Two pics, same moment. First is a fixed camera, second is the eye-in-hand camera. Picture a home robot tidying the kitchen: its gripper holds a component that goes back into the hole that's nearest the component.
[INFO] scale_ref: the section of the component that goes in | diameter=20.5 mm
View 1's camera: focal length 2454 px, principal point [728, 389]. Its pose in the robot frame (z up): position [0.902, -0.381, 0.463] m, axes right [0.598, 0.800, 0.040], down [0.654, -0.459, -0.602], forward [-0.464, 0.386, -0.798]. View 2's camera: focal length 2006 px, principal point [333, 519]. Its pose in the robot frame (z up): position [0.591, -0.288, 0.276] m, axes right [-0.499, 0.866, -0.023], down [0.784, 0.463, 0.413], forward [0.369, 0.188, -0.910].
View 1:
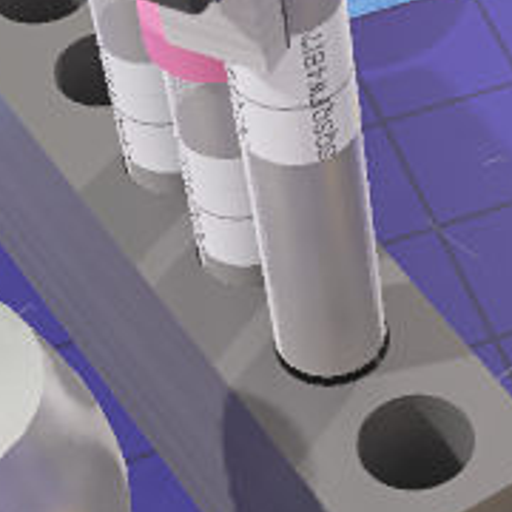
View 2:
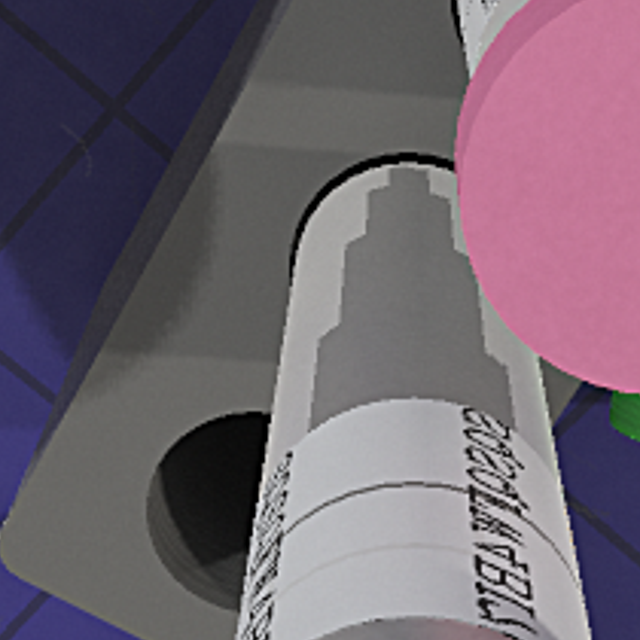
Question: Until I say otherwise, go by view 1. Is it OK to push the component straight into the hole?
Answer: Yes. It's lined up and straight, so guide it straight in.
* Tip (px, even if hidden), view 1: [330, 336]
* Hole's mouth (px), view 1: [332, 340]
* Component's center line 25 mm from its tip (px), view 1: [318, 250]
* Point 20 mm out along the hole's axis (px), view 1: [322, 272]
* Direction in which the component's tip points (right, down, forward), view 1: [-0.04, 0.60, 0.80]
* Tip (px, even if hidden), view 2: [407, 269]
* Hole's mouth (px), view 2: [406, 268]
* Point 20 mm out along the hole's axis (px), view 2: [409, 340]
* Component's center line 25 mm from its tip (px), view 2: [408, 363]
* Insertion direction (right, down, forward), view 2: [0.02, -0.41, 0.91]
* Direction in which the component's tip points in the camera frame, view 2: [0.03, -0.41, 0.91]
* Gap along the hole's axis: 1 mm
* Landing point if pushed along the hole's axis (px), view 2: [407, 266]
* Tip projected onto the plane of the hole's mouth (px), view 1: [331, 339]
